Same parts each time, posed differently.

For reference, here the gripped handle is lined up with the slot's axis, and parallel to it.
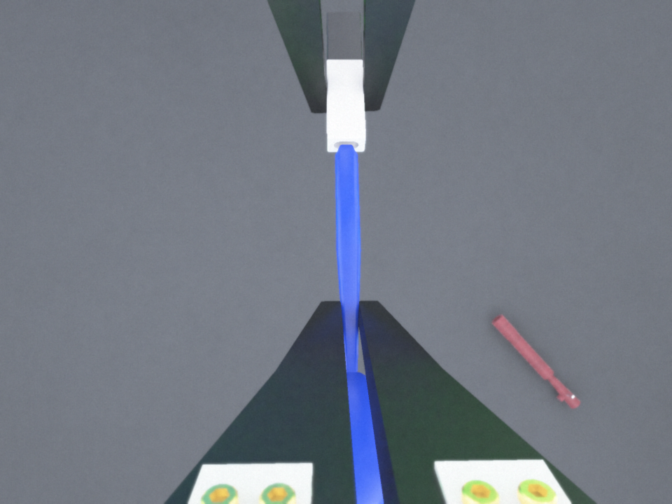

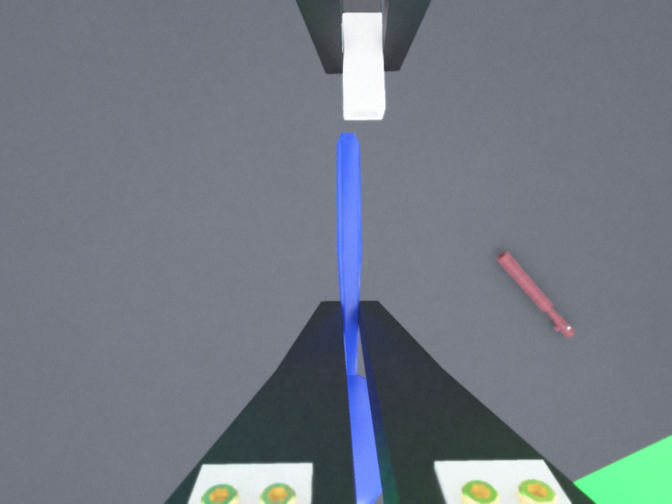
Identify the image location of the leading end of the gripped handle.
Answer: (348, 134)
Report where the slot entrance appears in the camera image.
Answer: (364, 114)
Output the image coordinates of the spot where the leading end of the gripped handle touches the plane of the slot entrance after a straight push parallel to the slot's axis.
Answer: (347, 114)
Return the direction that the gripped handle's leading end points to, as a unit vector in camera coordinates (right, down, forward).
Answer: [-0.01, -0.98, 0.18]

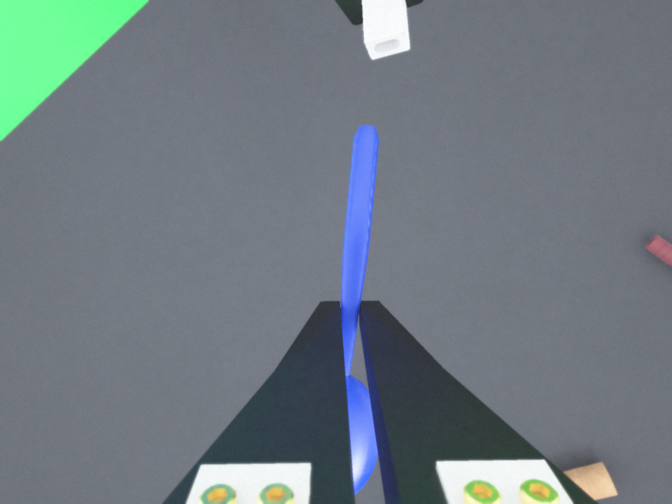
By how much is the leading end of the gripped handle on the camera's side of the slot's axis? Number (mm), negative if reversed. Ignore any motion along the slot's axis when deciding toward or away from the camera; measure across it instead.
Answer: -2.0
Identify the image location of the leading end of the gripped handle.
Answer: (367, 126)
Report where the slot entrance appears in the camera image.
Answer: (387, 46)
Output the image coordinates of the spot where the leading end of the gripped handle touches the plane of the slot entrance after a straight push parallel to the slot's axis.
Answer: (363, 52)
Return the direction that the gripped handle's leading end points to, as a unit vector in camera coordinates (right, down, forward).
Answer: [0.10, -1.00, 0.03]

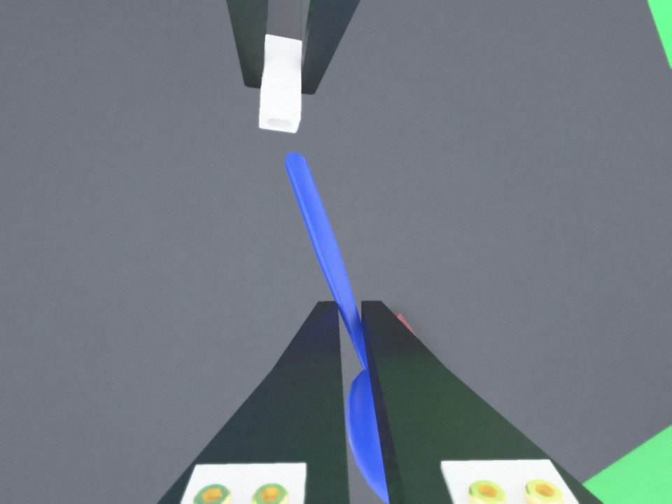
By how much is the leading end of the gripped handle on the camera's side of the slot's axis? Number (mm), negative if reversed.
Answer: -5.9
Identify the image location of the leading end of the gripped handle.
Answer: (292, 155)
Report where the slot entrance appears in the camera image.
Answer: (279, 123)
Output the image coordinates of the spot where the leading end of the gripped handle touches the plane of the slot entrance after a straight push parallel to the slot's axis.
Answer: (293, 133)
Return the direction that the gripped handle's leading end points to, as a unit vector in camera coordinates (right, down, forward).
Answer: [-0.32, -0.89, 0.33]

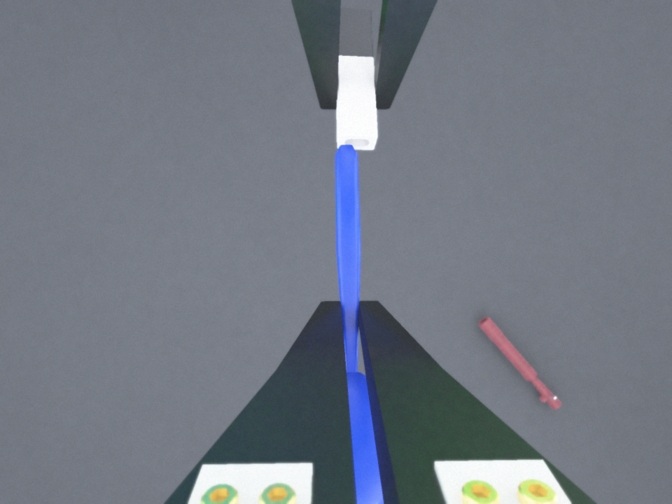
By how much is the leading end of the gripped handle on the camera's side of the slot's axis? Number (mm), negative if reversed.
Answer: -1.9
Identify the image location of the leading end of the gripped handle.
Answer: (346, 146)
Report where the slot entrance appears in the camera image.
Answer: (357, 142)
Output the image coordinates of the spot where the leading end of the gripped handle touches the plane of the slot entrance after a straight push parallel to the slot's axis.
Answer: (346, 146)
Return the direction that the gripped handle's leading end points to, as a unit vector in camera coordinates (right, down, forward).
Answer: [-0.01, -0.94, 0.34]

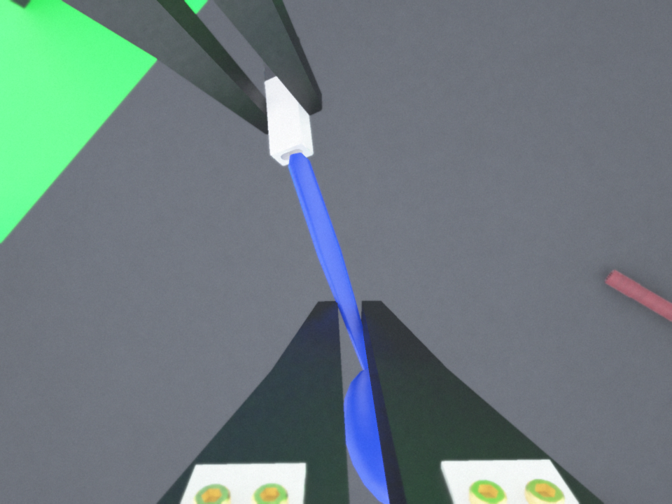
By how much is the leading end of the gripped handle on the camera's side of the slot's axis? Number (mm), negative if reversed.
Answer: 3.2
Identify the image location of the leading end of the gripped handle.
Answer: (296, 155)
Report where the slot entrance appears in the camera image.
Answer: (292, 154)
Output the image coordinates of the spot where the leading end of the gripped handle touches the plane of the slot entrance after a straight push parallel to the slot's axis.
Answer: (295, 149)
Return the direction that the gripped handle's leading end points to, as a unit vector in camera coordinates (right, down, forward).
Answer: [-0.31, -0.89, 0.34]

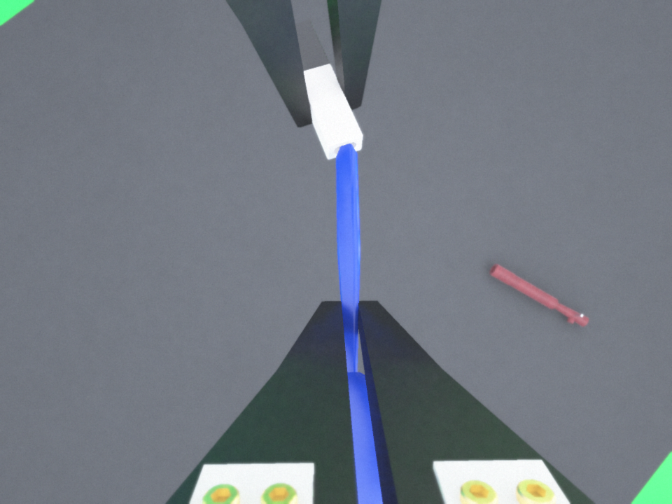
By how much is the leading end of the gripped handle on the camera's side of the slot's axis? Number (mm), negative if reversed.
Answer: 2.4
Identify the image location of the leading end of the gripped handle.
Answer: (346, 146)
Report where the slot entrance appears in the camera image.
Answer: (345, 148)
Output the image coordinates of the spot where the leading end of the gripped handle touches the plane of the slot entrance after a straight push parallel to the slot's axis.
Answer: (345, 144)
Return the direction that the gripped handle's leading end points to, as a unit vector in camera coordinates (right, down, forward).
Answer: [-0.01, -0.94, 0.34]

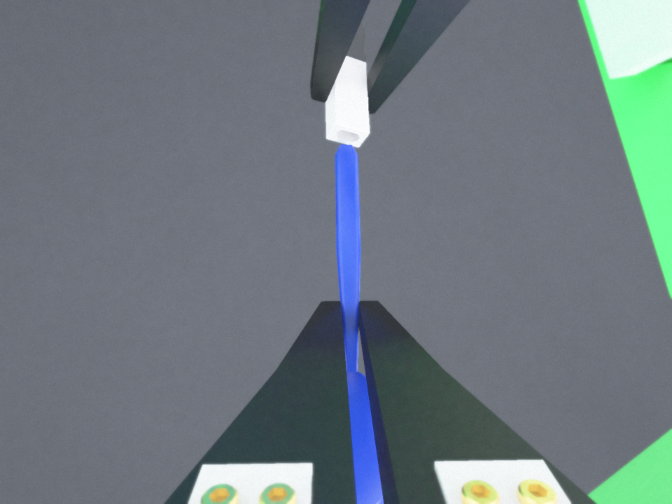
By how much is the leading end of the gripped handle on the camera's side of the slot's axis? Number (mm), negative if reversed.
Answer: -1.6
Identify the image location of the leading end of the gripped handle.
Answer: (346, 146)
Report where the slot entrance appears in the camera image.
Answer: (347, 136)
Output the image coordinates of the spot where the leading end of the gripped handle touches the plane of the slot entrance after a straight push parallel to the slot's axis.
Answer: (346, 138)
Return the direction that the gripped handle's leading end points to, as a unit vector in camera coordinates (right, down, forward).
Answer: [-0.01, -0.94, 0.34]
